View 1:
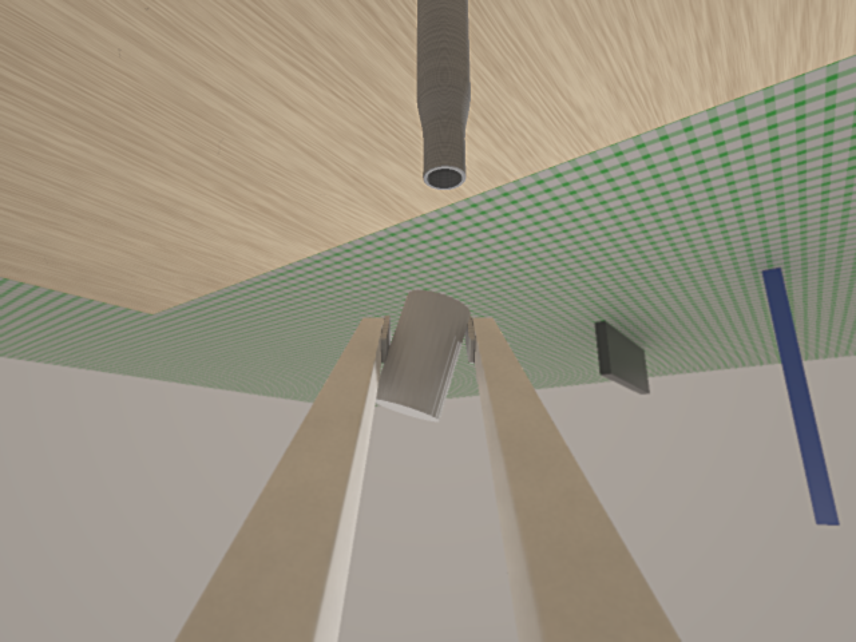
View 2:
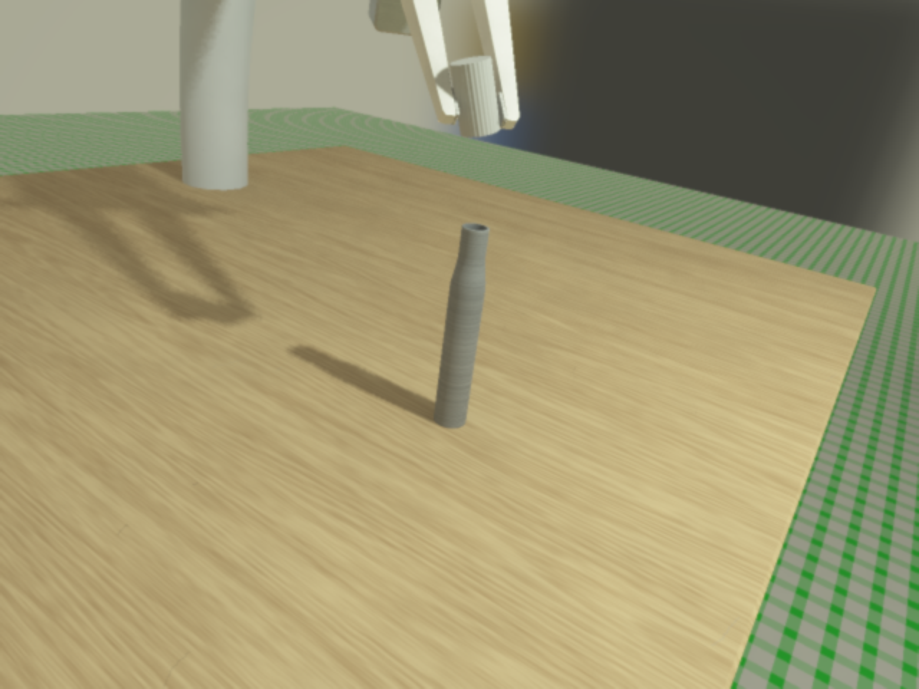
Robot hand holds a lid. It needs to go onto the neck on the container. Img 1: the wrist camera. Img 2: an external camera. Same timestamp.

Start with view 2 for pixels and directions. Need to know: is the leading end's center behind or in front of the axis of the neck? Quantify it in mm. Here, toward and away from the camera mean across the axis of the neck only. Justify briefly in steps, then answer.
View 2: leading end at [480, 131], neck at [475, 226]
View 1: leading end at [438, 304], neck at [444, 178]
Let g be the gap along the axis, d the offset away from view 2's camera, and s the offset to the right in view 2
s ≈ -4.0 mm
In view 2 it looks 44.7 mm out along the axis: 0.96 g + 0.26 d = 44.7
In view 1 it looks 35.1 mm out along the axis: 0.84 g - 0.5 d + 0.22 s = 35.1
Solving: g = 45.4 mm, d = 4.3 mm
Final answer: 4.3 mm behind

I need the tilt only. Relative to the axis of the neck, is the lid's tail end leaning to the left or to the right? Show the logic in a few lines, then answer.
Leading end at [480, 131]
30 mm back along its center line: [470, 65]
If it were straight, that would be at [489, 64]
The difference has a component of 17.9 px to the left
At about 2.19 px/mm, that's 17.9 / 2.19 = 8.2 mm
Its tail end leans asin(8.2 / 30) = 16° that way, so its leading end points to the right
Final answer: Left

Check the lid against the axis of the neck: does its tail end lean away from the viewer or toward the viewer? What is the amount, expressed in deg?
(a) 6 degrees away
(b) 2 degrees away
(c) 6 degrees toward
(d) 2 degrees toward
c

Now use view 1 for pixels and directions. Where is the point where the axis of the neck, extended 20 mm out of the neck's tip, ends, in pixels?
[445, 234]

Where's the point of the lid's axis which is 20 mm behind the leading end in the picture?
[418, 369]

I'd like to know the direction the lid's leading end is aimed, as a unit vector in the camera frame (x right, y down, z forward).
[0.29, -0.91, 0.29]

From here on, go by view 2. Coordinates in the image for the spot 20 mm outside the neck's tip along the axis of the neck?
[481, 187]

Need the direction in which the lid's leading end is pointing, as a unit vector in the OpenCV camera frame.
[0.16, 0.85, 0.51]

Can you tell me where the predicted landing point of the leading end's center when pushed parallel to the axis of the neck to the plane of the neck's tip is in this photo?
[468, 223]

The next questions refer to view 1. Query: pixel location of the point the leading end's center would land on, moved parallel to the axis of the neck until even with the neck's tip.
[438, 169]

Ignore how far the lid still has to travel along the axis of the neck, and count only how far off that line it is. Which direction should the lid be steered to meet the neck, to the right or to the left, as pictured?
It should be steered to the right.

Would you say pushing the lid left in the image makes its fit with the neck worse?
Yes

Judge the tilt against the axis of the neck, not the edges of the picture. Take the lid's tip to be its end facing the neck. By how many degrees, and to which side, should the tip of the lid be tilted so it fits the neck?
17° to the left
